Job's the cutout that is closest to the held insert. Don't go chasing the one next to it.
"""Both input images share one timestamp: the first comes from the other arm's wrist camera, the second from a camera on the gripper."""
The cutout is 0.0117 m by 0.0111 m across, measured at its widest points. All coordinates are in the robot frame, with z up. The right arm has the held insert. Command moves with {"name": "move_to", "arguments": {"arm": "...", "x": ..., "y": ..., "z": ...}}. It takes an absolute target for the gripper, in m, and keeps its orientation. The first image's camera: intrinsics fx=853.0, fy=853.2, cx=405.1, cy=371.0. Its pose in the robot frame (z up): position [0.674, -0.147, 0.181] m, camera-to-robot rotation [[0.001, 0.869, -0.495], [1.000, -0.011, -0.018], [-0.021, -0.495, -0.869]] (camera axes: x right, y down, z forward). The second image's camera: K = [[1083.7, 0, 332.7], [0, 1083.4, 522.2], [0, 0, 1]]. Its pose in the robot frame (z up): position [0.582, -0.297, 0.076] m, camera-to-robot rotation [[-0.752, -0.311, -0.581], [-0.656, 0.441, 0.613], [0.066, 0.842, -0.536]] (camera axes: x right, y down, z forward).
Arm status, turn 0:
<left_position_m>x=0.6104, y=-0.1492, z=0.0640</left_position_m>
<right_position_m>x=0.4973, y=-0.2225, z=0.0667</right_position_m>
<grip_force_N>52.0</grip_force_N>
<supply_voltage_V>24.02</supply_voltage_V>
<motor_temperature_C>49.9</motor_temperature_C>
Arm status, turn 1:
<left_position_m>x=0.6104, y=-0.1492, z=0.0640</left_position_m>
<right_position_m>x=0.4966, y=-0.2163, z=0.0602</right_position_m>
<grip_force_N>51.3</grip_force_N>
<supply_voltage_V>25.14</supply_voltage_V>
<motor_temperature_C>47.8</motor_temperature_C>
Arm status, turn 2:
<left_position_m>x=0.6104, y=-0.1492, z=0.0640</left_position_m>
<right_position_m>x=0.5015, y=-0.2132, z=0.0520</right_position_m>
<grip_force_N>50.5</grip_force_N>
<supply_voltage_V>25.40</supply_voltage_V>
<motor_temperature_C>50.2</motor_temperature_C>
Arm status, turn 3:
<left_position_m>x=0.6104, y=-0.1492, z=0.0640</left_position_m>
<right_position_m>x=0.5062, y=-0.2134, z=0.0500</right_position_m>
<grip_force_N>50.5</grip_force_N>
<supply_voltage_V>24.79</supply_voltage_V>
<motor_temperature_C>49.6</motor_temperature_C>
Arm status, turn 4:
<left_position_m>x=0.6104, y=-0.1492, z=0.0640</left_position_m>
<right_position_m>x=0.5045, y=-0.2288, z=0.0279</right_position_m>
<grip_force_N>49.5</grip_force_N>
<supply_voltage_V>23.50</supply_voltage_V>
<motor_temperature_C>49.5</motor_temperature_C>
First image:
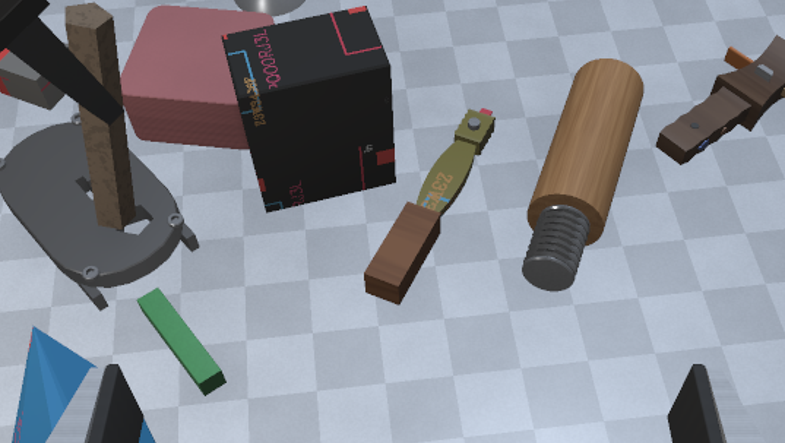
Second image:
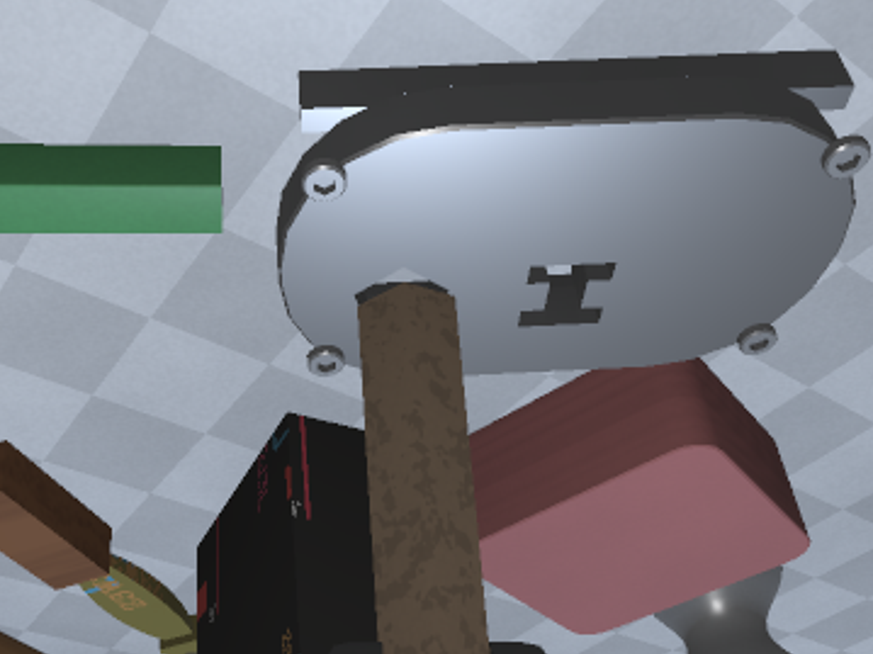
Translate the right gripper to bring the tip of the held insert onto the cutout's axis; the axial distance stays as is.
{"name": "move_to", "arguments": {"arm": "right", "x": 0.5015, "y": -0.2254, "z": 0.0279}}

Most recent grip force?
49.5 N

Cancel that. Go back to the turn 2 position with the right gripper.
{"name": "move_to", "arguments": {"arm": "right", "x": 0.5015, "y": -0.2132, "z": 0.0520}}

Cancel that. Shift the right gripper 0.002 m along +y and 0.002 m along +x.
{"name": "move_to", "arguments": {"arm": "right", "x": 0.5065, "y": -0.2268, "z": 0.0279}}
